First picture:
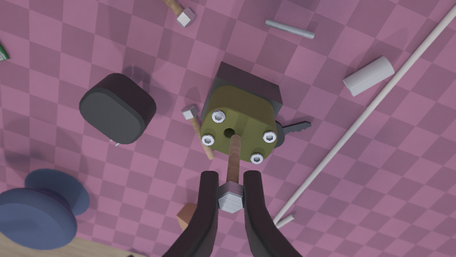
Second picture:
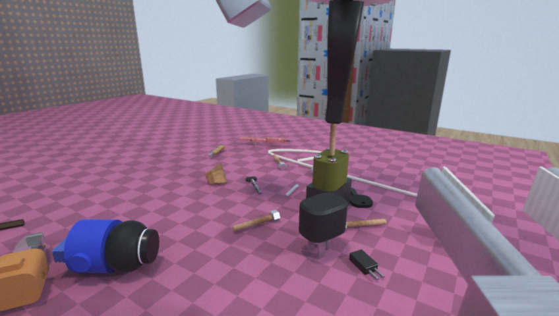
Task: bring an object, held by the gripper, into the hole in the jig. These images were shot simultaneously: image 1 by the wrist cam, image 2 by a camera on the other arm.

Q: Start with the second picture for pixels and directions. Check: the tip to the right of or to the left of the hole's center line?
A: Right

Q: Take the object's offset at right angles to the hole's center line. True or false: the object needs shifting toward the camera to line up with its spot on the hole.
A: True

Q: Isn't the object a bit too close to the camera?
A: No

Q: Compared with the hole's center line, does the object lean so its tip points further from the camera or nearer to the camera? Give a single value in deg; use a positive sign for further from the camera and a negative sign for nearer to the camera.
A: 0
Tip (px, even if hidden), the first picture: (235, 138)
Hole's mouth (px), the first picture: (229, 133)
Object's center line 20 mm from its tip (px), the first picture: (233, 162)
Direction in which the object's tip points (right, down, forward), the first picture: [0.06, -0.49, 0.87]
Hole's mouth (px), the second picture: (329, 156)
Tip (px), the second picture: (331, 155)
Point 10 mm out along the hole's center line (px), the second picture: (329, 146)
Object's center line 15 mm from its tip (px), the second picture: (332, 139)
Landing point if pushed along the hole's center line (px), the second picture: (331, 155)
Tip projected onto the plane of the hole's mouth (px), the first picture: (236, 137)
